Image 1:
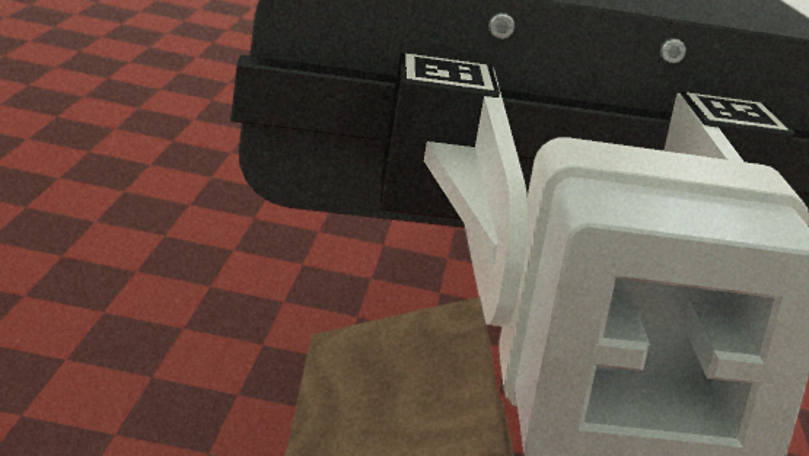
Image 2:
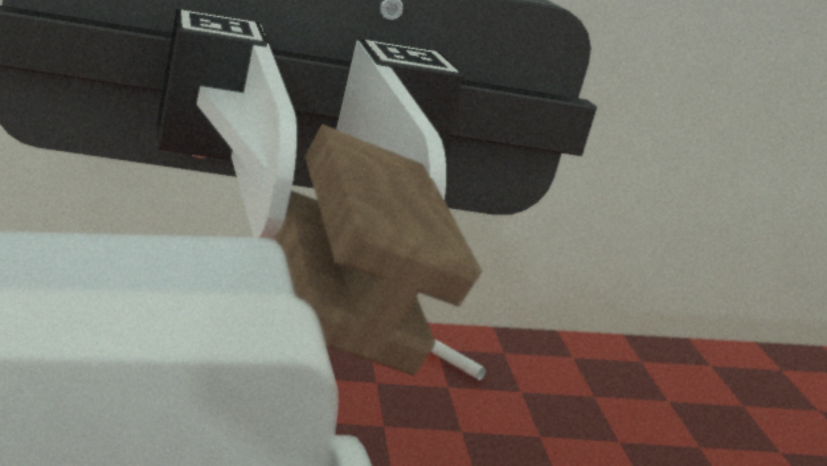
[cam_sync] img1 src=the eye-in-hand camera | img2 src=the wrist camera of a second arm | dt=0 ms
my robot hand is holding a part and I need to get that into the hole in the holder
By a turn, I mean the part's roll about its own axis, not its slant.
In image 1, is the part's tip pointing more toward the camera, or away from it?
away
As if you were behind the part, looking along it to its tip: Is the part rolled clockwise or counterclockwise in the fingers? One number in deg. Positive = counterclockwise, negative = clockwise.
14
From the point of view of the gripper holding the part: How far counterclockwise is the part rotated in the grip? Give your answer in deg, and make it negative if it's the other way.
14
